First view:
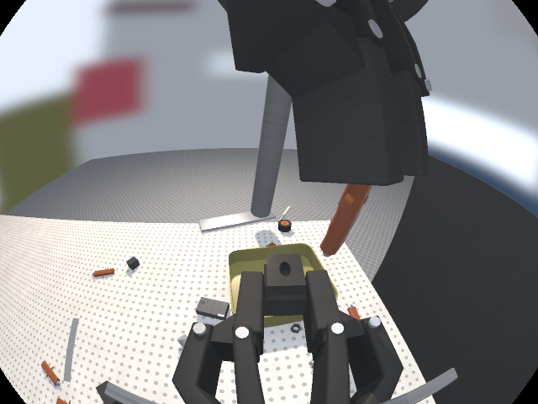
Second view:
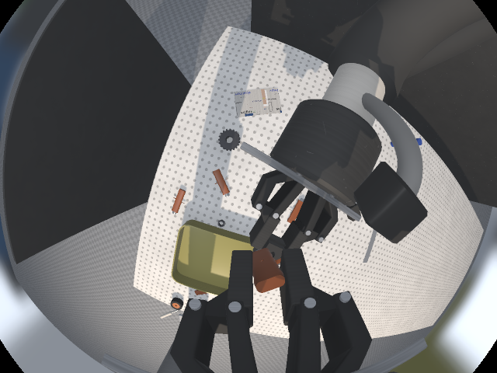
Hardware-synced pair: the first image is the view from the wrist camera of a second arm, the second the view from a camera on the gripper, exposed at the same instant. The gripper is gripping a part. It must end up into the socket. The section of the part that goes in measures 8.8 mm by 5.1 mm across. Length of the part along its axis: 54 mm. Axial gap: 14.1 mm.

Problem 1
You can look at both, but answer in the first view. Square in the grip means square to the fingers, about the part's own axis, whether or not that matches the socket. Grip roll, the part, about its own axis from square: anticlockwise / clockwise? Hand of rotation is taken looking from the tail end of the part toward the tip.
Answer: Anticlockwise
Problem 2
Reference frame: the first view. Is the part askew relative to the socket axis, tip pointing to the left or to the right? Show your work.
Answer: Tip at (328, 250)
30 mm back along its center line: (358, 188)
If it were straight, that would be at (342, 178)
The difference has a component of 15.1 px to the right
At about 3.06 px/mm, that's 15.1 / 3.06 = 4.9 mm
Its tail end leans asin(4.9 / 30) = 9° that way, so its tip points to the left
=> Left
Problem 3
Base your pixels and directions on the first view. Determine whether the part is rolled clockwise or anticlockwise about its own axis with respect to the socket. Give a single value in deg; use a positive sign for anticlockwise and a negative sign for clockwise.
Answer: -42
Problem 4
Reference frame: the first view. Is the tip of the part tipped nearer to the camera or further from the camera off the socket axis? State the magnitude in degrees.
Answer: 10 degrees further
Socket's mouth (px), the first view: (285, 268)
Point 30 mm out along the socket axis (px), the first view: (289, 210)
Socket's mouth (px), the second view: (271, 256)
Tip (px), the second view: (258, 252)
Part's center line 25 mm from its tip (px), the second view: (263, 263)
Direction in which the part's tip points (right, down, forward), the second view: [-0.04, 0.08, 1.00]
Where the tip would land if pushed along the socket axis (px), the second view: (257, 243)
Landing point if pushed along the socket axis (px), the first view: (323, 274)
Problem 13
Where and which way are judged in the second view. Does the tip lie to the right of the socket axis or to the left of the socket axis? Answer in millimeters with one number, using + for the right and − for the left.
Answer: -8.5
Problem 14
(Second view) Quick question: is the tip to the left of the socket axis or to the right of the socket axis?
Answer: Left
